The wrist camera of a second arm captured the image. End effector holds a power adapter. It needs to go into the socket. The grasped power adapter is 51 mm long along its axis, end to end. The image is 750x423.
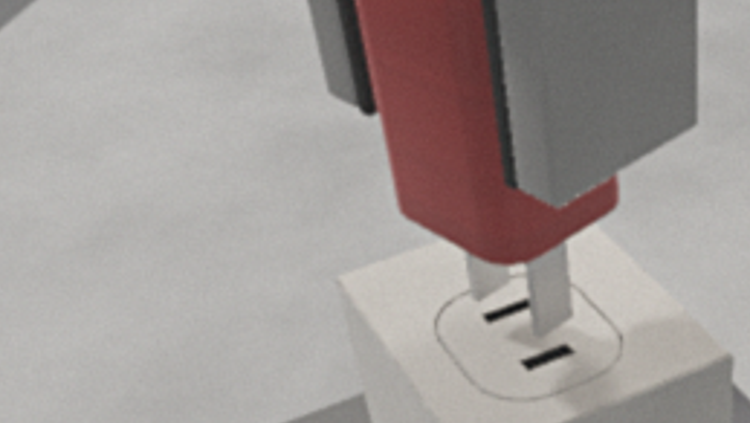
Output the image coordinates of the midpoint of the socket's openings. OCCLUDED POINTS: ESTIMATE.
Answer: x=527, y=333
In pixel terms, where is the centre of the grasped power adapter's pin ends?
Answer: x=522, y=310
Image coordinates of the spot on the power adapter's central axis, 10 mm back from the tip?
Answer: x=514, y=249
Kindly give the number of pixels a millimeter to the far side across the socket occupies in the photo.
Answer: 4.3
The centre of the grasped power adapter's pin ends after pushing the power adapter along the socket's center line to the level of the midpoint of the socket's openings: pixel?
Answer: x=525, y=335
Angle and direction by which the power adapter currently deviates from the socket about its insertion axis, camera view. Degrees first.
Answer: 16.6° counterclockwise
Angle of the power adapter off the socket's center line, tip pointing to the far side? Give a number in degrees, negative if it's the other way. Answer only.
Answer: 0.0
